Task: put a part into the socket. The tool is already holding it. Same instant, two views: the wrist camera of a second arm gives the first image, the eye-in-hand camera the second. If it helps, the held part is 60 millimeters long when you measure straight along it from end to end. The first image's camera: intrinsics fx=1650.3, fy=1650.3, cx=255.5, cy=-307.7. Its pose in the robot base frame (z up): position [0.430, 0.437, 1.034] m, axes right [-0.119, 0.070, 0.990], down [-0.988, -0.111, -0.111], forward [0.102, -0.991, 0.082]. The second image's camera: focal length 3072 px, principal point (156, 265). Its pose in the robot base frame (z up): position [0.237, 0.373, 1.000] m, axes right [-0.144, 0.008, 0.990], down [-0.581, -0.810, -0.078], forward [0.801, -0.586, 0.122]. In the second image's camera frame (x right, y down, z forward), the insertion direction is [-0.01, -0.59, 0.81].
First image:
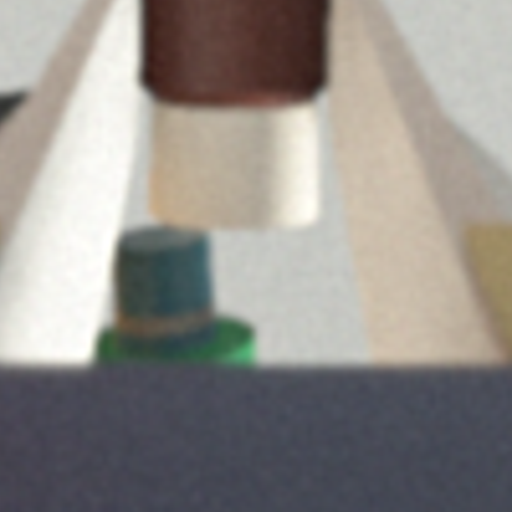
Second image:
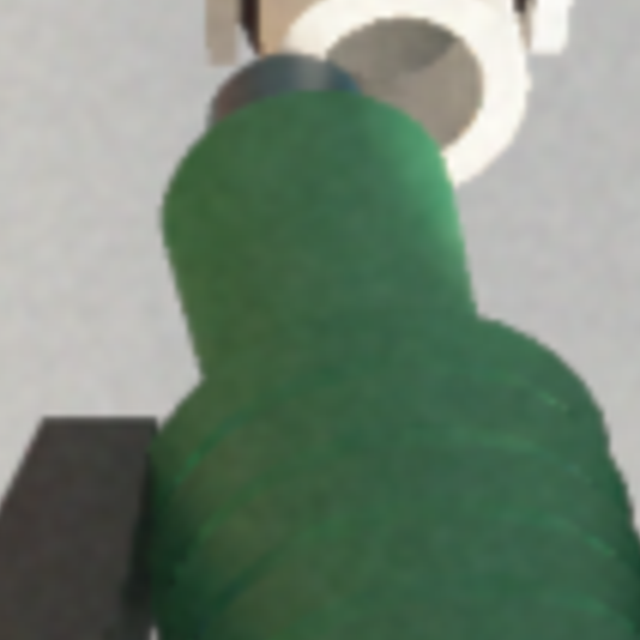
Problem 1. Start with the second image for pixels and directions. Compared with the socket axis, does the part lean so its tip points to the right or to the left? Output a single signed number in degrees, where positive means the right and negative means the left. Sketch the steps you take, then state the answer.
Tip at (284, 116)
30 mm back along its center line: (358, 427)
If it were straight, that would be at (310, 417)
The difference has a component of 46.2 px to the right
At about 18.32 px/mm, that's 46.2 / 18.32 = 2.5 mm
Its tail end leans asin(2.5 / 30) = 5° that way, so its tip points to the left
So: -5
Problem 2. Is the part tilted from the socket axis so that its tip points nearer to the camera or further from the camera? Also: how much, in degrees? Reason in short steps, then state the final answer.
Tip at (284, 116)
30 mm back along its center line: (358, 427)
If it were straight, that would be at (310, 417)
The difference has a component of 17.0 px further from the camera
At about 14.24 px/mm, that's 17.0 / 14.24 = 1.2 mm
Its tail end leans asin(1.2 / 30) = 2° that way, so its tip points nearer to the camera
So: Nearer, 2°
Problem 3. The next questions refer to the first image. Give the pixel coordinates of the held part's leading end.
(159, 235)
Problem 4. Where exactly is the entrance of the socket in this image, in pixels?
(232, 213)
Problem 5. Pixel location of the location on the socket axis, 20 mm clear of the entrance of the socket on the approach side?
(229, 423)
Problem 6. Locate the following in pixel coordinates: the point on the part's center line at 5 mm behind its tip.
(163, 287)
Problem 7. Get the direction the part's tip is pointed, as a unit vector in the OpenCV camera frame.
[-0.07, -0.99, 0.08]
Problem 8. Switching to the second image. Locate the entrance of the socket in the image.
(396, 91)
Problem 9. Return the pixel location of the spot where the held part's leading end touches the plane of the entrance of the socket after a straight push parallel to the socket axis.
(283, 97)
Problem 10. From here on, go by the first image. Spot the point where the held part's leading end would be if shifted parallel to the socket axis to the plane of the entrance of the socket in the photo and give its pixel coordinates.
(160, 212)
